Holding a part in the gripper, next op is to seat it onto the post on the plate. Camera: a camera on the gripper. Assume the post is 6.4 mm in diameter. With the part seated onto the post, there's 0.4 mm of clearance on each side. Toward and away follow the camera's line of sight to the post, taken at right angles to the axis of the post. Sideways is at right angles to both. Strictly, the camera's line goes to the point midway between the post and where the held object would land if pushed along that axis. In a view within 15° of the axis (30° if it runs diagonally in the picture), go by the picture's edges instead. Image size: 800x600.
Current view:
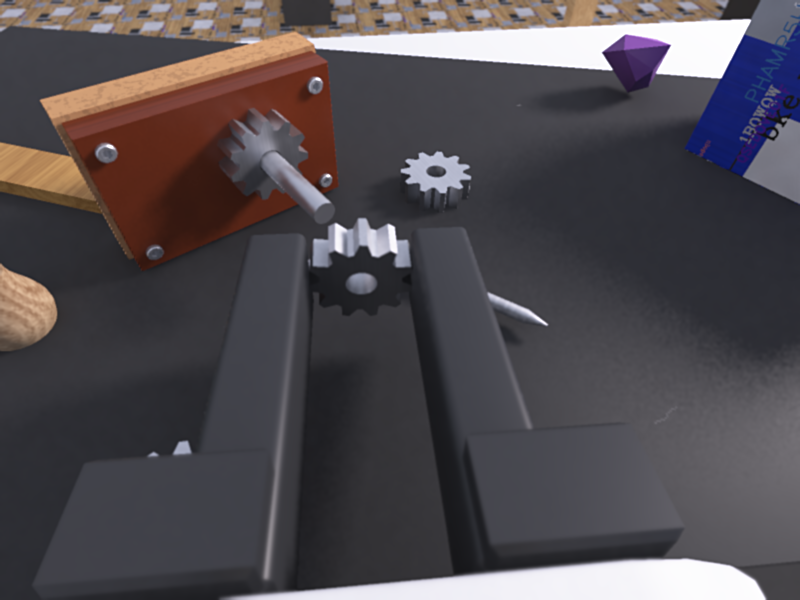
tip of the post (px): (324, 213)
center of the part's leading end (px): (360, 257)
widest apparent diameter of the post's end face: 24 px
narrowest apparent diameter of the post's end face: 17 px
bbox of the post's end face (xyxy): [314, 202, 334, 223]
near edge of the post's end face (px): (318, 207)
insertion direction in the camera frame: [-0.61, -0.61, 0.50]
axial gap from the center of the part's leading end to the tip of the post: 18.7 mm
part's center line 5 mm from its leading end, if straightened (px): (372, 269)
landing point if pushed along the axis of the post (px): (319, 217)
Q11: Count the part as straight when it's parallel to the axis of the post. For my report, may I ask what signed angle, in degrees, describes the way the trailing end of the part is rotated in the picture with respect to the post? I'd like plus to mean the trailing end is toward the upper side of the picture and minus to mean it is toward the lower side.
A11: -29°
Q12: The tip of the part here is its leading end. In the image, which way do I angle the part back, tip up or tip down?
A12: Tip down
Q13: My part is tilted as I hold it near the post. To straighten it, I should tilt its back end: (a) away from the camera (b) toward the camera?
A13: a
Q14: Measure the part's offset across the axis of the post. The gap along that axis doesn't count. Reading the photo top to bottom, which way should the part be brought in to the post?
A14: Toward the top
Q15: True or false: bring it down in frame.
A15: False
